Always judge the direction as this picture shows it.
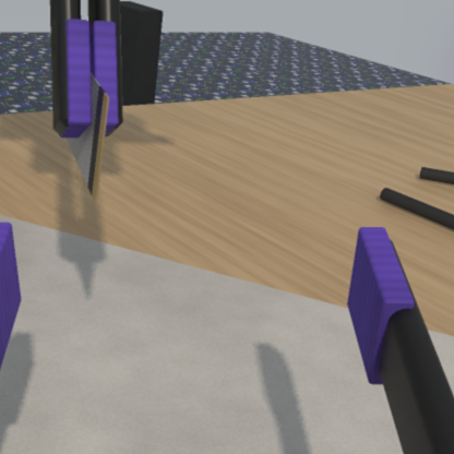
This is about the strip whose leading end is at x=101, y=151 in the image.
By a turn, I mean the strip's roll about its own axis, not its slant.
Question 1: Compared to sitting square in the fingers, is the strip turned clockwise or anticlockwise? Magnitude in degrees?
3.0° clockwise
